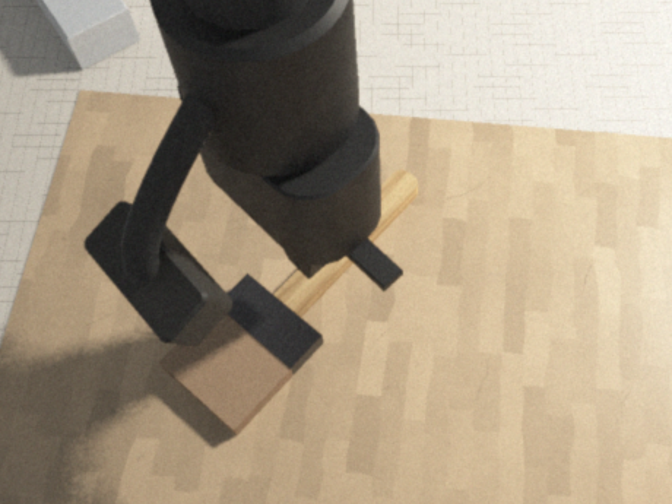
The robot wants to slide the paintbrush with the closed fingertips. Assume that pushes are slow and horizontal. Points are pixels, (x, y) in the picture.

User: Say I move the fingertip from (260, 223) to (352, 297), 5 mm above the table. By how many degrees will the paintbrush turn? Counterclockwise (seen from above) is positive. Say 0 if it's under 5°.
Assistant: -30
